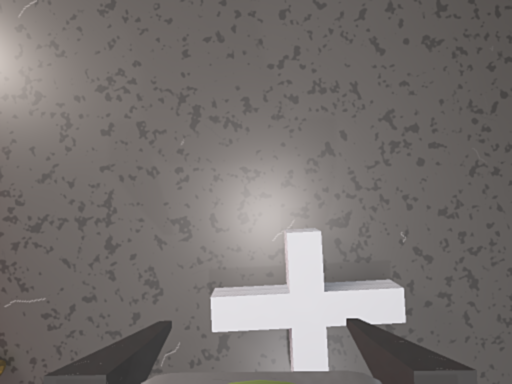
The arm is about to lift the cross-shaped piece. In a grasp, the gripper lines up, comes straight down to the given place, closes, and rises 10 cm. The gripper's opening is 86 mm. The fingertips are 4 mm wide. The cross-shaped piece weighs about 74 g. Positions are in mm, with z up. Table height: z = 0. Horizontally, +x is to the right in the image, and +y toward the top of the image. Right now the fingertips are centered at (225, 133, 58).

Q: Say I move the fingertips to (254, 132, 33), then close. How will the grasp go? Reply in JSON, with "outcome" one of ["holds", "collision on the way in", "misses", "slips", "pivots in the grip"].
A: {"outcome": "misses"}
